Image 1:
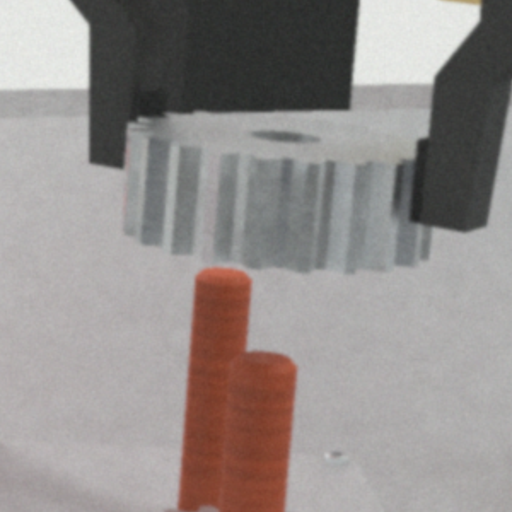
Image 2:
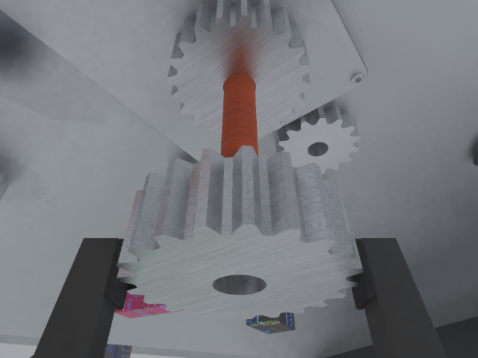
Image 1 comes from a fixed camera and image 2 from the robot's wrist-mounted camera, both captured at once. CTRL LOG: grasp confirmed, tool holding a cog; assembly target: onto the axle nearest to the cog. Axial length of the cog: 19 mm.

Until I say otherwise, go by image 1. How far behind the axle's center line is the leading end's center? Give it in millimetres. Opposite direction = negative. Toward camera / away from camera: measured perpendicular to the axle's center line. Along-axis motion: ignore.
0.2
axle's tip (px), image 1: (264, 357)
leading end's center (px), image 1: (275, 239)
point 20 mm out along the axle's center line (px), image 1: (273, 253)
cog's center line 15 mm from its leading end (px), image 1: (282, 160)
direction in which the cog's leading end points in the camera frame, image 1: [-0.08, 0.97, 0.24]
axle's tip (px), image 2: (239, 159)
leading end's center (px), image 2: (239, 218)
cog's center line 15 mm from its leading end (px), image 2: (239, 268)
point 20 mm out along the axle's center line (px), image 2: (239, 210)
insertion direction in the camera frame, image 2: [0.00, -0.78, 0.63]
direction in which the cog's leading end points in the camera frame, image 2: [0.00, -0.77, 0.64]
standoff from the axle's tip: 22.6 mm
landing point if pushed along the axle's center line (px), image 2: (239, 159)
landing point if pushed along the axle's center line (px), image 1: (265, 357)
